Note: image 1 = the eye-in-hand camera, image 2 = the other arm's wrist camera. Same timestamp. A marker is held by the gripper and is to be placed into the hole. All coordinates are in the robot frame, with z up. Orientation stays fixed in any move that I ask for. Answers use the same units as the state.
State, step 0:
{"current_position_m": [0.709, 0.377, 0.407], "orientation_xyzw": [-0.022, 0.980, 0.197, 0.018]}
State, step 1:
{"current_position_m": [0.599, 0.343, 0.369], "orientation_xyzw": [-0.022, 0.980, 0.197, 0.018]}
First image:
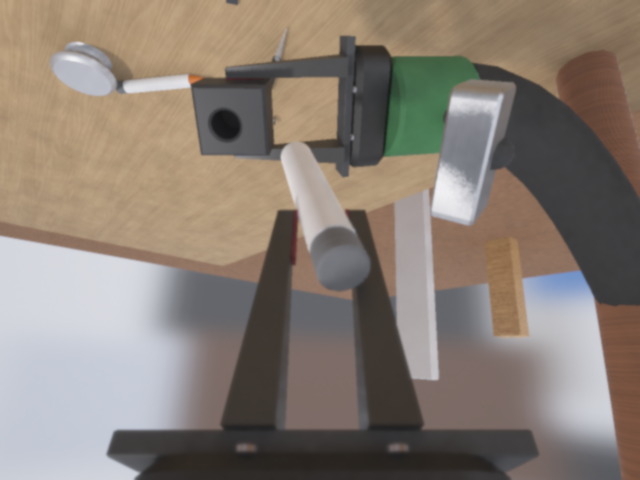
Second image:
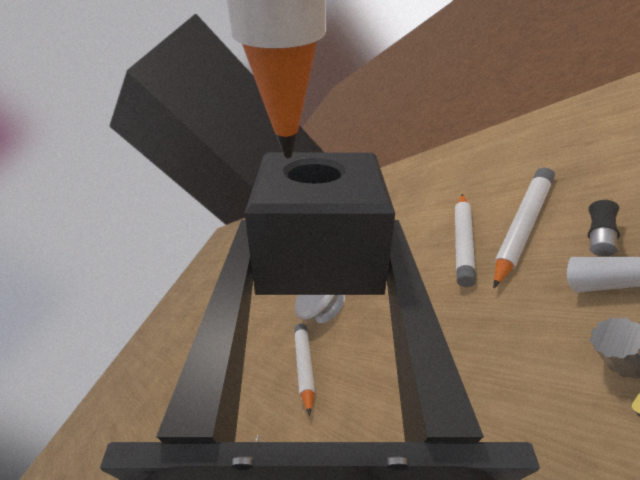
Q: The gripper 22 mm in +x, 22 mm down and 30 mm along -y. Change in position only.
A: [0.022, -0.030, -0.022]
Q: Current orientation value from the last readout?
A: [-0.022, 0.980, 0.197, 0.018]
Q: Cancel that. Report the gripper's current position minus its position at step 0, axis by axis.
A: [-0.110, -0.034, -0.038]
